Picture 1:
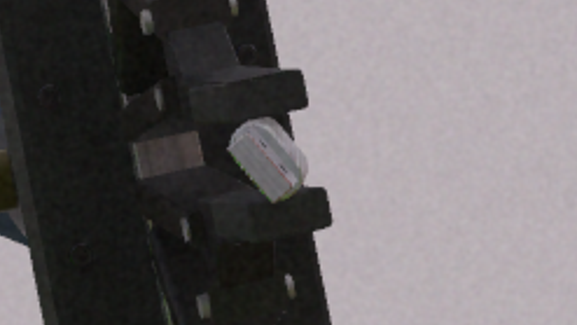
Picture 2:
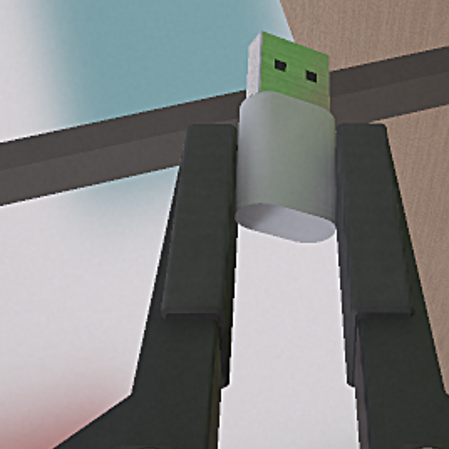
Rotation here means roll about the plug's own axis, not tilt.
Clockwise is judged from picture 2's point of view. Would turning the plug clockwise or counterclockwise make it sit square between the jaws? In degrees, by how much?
Counterclockwise, 29°
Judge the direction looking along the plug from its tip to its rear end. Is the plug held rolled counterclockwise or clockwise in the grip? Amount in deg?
Counterclockwise, 29°
